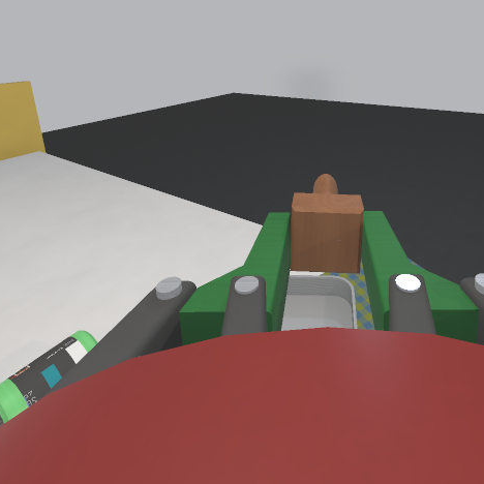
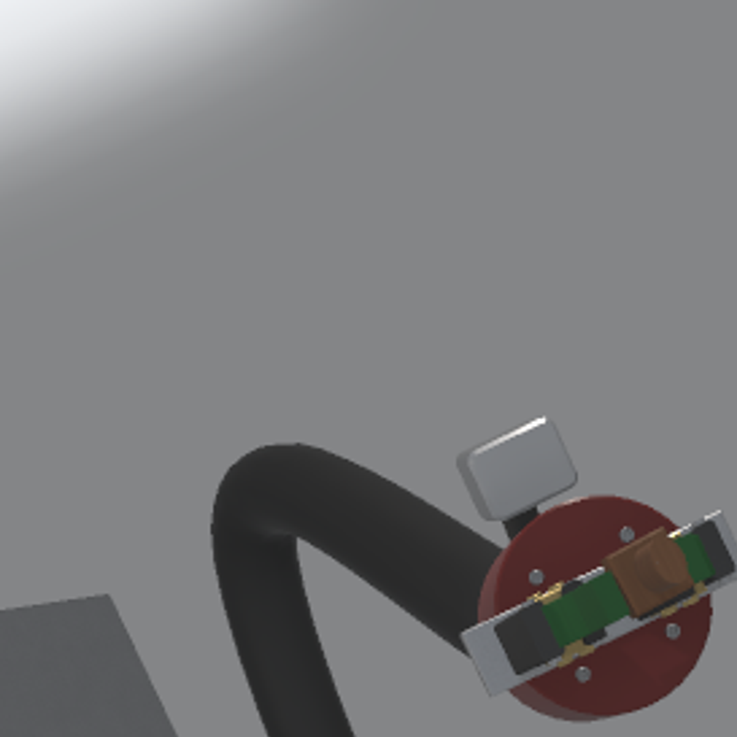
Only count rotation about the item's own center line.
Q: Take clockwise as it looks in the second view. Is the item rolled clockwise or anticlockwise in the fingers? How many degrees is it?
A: 3 degrees anticlockwise
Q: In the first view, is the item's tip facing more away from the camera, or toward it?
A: away
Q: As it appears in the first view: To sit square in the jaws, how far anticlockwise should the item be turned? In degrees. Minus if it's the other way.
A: +3
